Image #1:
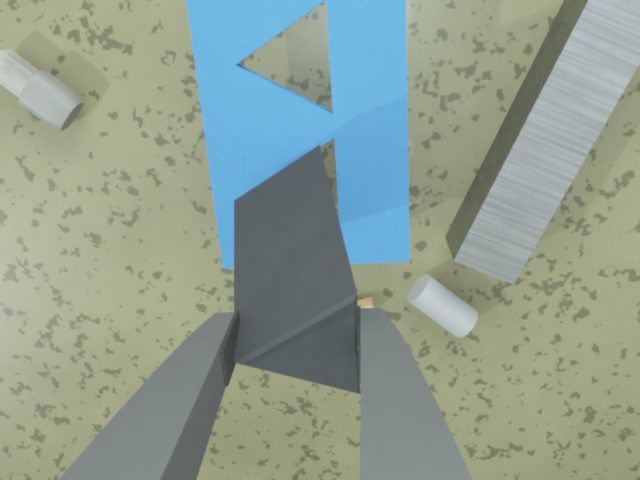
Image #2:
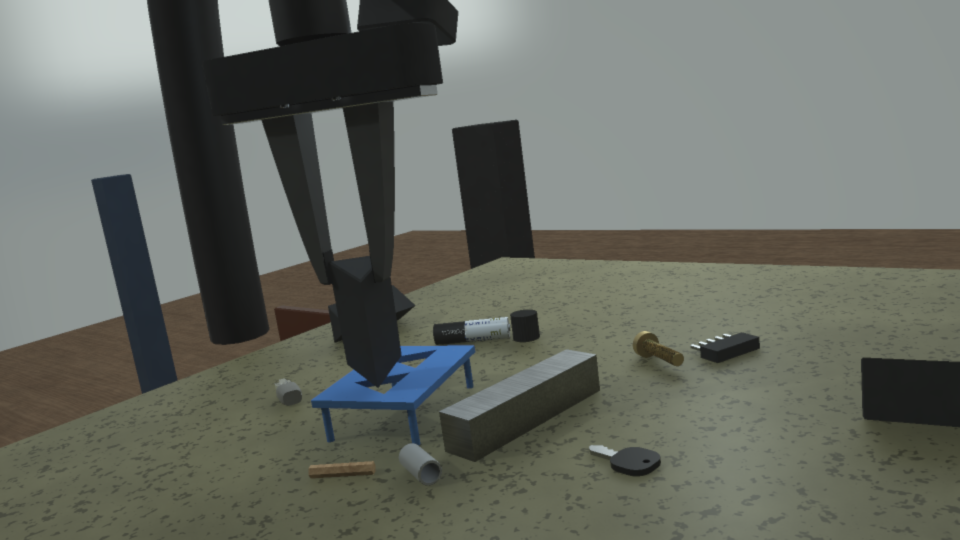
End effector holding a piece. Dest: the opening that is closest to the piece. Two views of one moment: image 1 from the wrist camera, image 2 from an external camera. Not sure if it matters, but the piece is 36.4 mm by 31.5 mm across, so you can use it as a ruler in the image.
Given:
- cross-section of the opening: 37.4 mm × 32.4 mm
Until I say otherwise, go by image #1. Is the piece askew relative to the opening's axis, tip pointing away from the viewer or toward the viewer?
toward
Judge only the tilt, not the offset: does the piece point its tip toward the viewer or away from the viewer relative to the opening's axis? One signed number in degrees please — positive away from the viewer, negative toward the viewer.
-11
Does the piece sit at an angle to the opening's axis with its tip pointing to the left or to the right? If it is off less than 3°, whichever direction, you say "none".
left
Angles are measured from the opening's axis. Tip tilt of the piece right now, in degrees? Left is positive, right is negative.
+14°
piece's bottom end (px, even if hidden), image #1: [293, 192]
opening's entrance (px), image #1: [307, 189]
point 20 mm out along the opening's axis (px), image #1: [303, 206]
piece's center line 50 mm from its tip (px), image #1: [306, 281]
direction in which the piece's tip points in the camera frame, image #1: [-0.11, -0.58, 0.81]
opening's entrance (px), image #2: [382, 382]
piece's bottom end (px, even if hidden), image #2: [375, 370]
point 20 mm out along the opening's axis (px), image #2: [377, 353]
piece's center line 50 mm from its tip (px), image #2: [365, 305]
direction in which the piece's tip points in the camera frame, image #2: [0.07, 0.87, 0.48]
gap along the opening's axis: 7.9 mm
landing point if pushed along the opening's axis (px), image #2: [377, 381]
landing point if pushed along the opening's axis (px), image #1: [295, 186]
